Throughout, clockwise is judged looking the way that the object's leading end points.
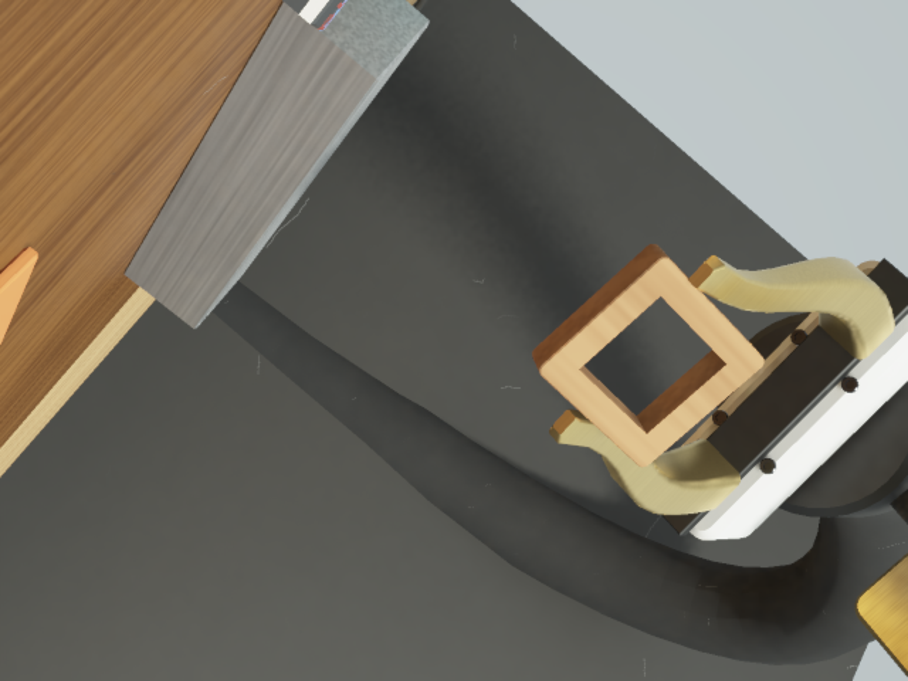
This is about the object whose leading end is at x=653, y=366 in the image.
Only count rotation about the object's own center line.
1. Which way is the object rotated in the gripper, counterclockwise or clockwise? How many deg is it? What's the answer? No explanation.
6.3 degrees counterclockwise
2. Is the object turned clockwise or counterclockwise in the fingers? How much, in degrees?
6.3 degrees counterclockwise
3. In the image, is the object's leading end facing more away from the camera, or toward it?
toward
